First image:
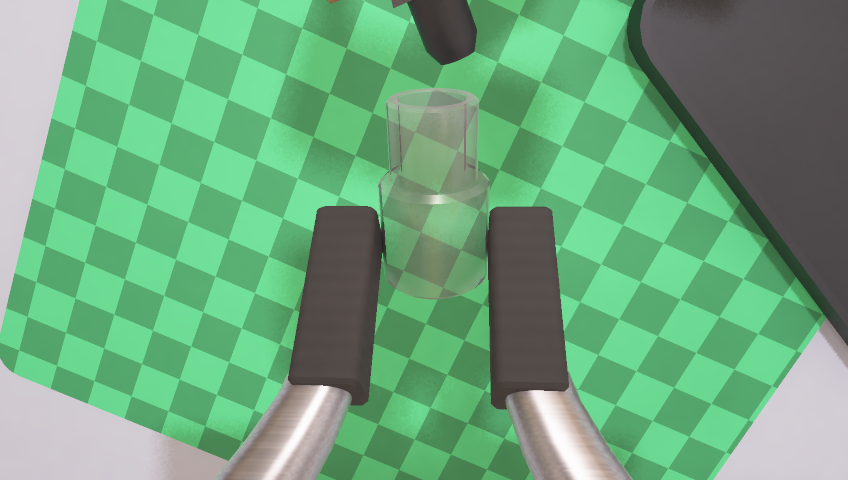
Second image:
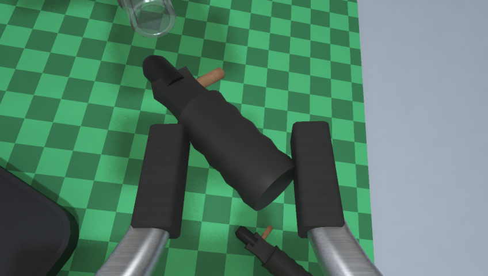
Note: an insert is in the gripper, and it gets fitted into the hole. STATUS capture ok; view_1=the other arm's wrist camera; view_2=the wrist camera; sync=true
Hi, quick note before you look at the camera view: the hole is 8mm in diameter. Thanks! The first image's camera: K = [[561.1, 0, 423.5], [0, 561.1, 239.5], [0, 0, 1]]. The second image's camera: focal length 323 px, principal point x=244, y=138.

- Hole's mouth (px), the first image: x=431, y=97
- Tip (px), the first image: x=457, y=57
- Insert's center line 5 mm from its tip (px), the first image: x=443, y=19
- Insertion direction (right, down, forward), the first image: [0.03, 0.89, 0.46]
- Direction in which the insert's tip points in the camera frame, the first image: [0.38, 0.82, 0.44]
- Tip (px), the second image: x=150, y=63
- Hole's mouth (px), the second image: x=153, y=20
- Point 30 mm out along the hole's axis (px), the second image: x=187, y=116
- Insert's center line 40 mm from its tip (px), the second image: x=255, y=167
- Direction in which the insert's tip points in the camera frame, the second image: [-0.66, -0.64, 0.39]
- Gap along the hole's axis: 3 mm
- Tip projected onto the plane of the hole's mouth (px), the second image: x=148, y=55
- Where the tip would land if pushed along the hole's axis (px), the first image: x=457, y=79

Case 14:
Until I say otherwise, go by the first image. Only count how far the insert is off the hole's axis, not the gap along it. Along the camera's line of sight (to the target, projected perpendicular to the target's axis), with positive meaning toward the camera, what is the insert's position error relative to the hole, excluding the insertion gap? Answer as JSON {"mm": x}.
{"mm": -10}

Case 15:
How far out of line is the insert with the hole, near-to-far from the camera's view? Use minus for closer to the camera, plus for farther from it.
+10 mm

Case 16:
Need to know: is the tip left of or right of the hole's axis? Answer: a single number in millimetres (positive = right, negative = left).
+3

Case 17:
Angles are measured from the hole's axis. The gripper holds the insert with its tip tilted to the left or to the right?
The tip is tilted to the right.

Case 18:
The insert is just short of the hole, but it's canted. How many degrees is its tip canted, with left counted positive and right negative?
-21°

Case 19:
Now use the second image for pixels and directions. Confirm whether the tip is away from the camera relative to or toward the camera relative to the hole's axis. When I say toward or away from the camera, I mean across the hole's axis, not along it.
Away
